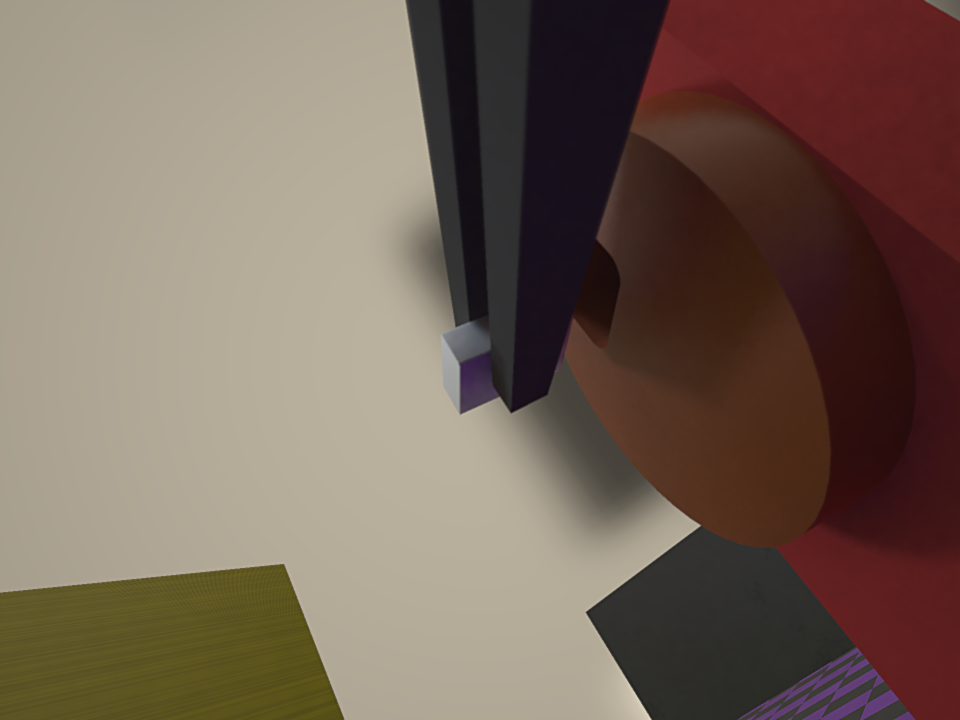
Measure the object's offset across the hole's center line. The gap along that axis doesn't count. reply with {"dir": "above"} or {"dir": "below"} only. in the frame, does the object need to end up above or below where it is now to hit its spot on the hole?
{"dir": "above"}

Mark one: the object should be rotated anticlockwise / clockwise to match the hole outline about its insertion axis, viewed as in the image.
anticlockwise

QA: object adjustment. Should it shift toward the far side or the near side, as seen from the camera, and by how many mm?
Near side, 6 mm

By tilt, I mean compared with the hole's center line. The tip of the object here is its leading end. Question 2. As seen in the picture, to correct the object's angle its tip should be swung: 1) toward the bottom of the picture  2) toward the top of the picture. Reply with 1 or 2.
2

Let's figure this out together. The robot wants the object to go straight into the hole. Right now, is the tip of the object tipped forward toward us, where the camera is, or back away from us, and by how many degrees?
Back away from us, 2 degrees.

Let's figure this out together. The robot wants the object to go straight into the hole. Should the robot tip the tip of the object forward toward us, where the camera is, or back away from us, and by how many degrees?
Forward toward us, 2 degrees.
